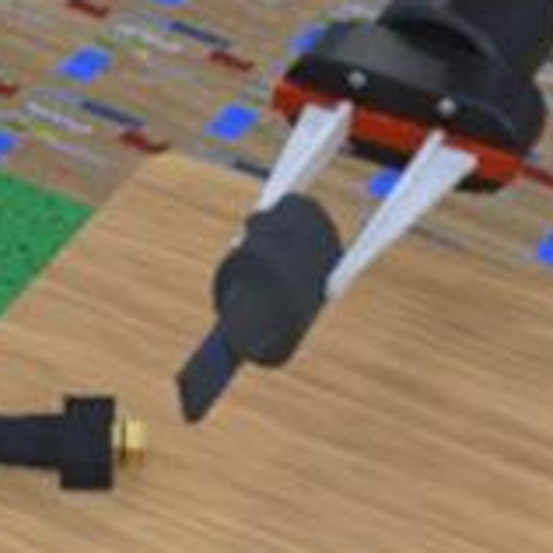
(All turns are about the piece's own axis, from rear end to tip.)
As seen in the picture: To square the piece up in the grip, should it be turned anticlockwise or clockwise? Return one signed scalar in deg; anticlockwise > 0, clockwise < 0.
-16

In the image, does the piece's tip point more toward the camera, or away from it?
toward

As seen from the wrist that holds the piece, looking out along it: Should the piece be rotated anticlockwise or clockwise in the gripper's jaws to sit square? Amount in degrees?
anticlockwise, 16°

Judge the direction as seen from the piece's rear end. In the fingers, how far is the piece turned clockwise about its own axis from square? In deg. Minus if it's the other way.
16
